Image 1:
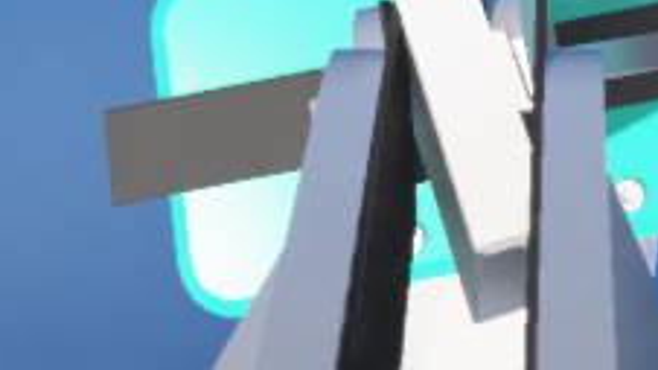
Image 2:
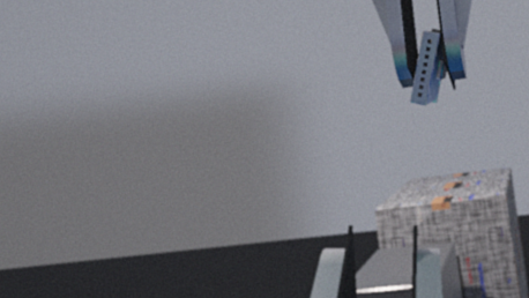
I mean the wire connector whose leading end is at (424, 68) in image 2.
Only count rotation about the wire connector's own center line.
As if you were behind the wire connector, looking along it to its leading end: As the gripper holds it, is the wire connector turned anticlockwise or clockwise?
Anticlockwise
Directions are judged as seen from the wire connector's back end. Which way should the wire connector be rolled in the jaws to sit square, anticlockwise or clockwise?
Clockwise
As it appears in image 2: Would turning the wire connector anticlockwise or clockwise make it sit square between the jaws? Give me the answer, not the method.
Anticlockwise
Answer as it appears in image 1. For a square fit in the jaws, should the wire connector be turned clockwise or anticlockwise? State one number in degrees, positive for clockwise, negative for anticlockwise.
20
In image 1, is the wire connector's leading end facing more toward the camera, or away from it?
Away
